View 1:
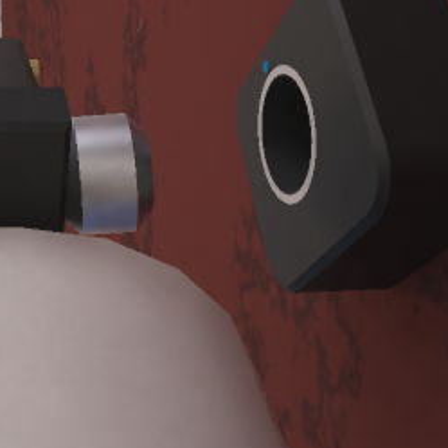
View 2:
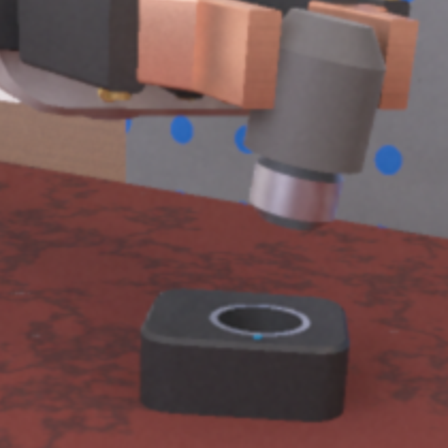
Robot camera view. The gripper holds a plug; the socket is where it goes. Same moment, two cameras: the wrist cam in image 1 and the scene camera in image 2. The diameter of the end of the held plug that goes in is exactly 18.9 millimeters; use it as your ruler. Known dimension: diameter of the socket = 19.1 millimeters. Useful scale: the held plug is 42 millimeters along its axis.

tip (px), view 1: [147, 170]
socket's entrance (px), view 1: [285, 134]
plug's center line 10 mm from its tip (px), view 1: [84, 175]
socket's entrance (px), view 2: [260, 319]
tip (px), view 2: [289, 221]
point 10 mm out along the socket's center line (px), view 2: [262, 275]
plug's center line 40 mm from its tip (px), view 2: [330, 27]
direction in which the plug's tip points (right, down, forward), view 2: [-0.22, 0.89, 0.39]
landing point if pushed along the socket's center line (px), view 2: [283, 316]
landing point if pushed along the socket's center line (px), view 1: [279, 166]

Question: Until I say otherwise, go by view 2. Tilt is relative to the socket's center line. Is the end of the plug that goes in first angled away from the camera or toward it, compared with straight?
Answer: away

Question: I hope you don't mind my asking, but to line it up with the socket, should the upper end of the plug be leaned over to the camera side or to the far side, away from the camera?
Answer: Far side

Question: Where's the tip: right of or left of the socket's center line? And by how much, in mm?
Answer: right, 5.1 mm

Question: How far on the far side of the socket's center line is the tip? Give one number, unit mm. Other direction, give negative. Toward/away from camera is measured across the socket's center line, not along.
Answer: +3.2

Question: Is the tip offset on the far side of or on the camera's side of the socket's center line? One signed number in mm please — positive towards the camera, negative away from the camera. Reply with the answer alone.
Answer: -3.2

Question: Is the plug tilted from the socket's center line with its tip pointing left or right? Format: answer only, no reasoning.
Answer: left

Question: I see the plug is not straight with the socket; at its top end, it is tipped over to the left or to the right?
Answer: It is tipped to the right.

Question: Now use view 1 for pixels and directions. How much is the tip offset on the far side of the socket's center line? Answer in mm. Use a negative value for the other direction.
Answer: +3.2

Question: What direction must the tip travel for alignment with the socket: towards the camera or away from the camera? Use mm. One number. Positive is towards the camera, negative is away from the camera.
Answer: +3.2

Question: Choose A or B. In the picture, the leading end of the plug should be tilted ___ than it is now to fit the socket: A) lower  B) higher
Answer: A
